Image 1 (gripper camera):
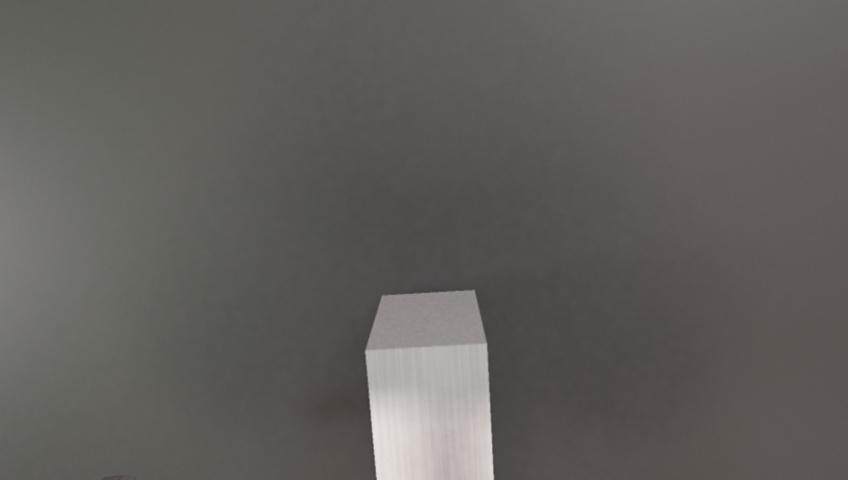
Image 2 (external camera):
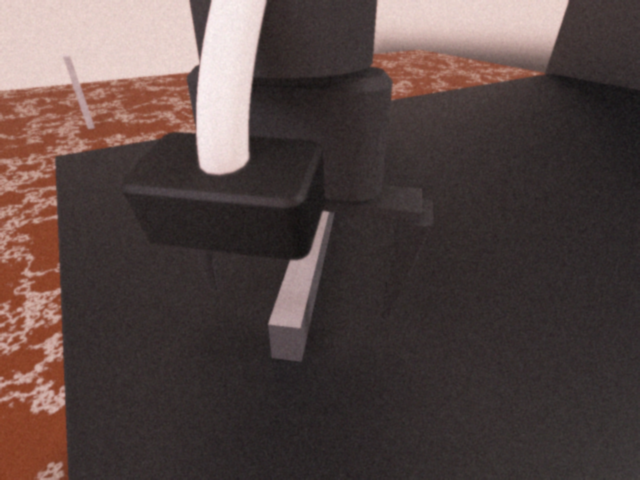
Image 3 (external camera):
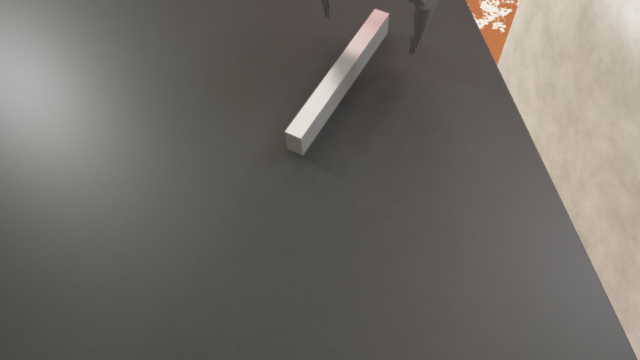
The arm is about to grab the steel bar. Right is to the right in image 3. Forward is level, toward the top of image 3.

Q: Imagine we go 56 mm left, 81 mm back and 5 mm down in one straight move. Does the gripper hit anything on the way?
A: No.
